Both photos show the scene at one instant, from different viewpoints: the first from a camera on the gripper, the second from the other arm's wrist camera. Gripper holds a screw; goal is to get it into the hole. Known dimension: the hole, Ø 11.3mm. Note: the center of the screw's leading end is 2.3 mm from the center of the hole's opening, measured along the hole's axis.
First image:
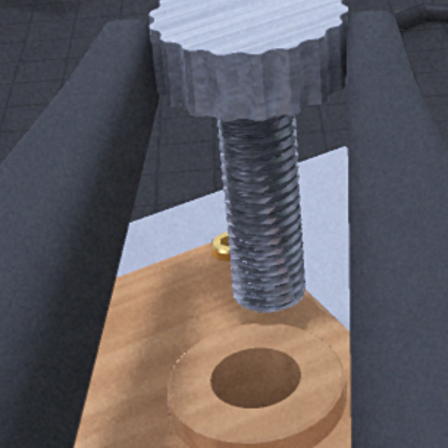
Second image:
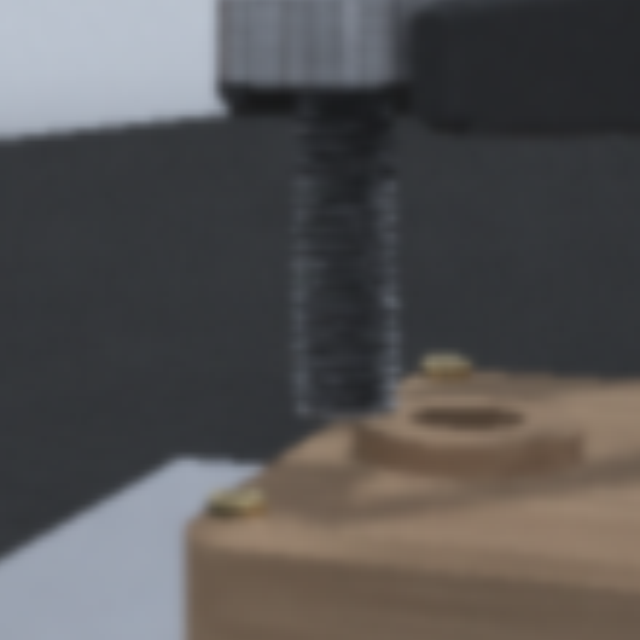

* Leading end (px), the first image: (269, 292)
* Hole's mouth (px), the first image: (255, 377)
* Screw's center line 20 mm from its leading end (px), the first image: (259, 163)
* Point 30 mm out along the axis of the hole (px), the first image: (238, 169)
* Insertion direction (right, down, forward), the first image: [0.04, 0.91, 0.41]
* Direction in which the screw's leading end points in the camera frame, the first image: [0.04, 0.91, 0.41]
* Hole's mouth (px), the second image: (467, 417)
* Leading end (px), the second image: (346, 411)
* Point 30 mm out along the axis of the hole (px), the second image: (468, 116)
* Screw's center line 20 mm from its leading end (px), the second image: (345, 207)
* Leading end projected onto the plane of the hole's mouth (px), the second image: (346, 434)
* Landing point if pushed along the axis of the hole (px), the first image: (270, 306)

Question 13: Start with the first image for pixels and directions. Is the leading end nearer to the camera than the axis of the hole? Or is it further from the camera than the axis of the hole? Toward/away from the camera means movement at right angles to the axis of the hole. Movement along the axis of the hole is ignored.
Further

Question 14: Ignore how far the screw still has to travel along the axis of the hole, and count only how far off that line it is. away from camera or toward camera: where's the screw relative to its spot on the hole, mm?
away from camera, 13.9 mm

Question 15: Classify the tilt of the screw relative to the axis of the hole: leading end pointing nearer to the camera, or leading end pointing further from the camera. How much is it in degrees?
0°

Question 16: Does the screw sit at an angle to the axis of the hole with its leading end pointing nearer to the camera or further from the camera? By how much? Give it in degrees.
0°
